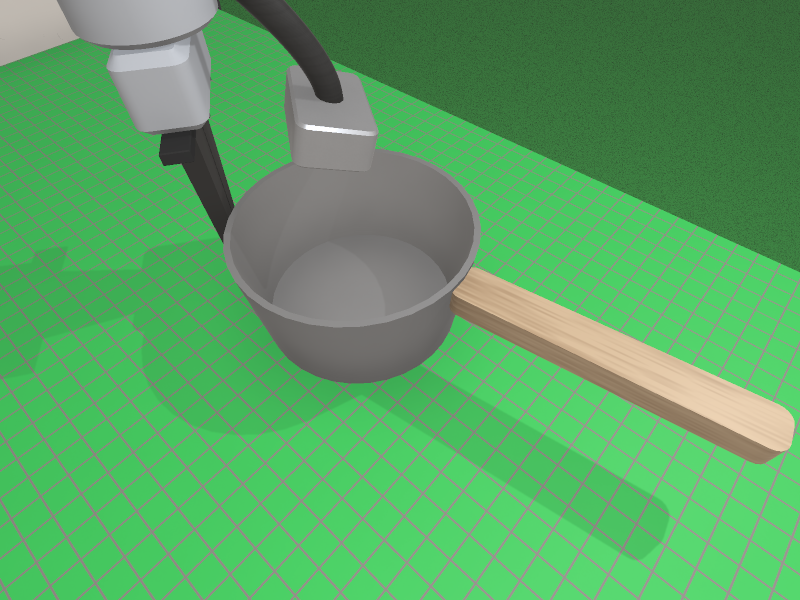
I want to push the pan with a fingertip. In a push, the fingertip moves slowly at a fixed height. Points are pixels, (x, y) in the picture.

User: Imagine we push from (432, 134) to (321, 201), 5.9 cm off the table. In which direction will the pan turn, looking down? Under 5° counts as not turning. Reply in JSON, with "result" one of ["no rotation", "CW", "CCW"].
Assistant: {"result": "CCW"}
